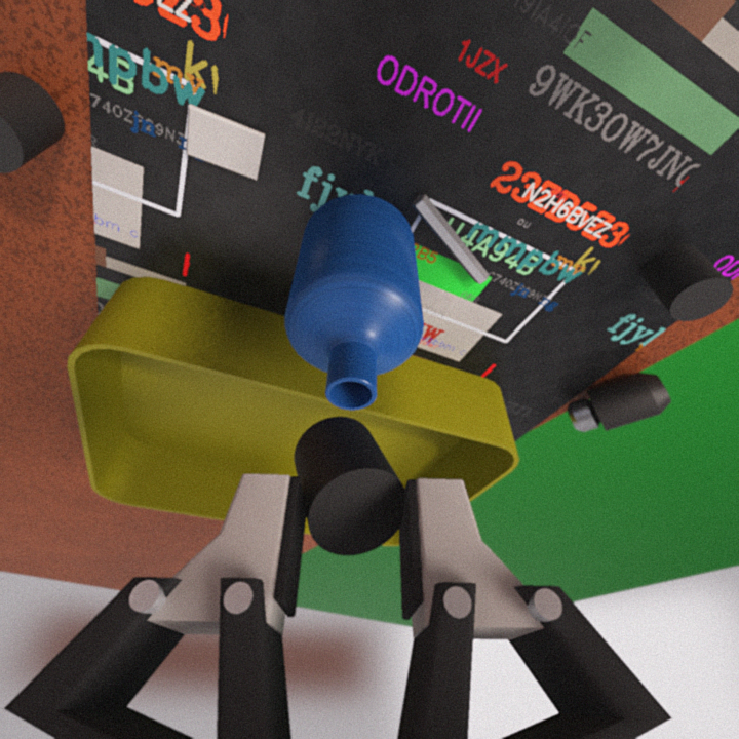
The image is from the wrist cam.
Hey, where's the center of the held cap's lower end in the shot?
[334, 452]
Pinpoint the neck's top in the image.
[351, 395]
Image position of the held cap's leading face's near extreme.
[331, 416]
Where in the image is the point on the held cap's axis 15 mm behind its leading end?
[348, 486]
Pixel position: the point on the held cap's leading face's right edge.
[373, 449]
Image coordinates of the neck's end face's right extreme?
[376, 396]
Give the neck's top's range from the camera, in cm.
12.1 cm
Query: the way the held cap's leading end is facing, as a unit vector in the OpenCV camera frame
[-0.28, -0.32, 0.90]
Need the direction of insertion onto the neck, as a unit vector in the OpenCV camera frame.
[0.01, -0.74, 0.68]
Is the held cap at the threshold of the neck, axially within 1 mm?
no
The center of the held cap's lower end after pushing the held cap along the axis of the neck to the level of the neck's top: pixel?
[339, 394]
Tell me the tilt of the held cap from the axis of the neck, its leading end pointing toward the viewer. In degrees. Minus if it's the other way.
-29
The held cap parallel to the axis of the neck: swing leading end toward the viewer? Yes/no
yes
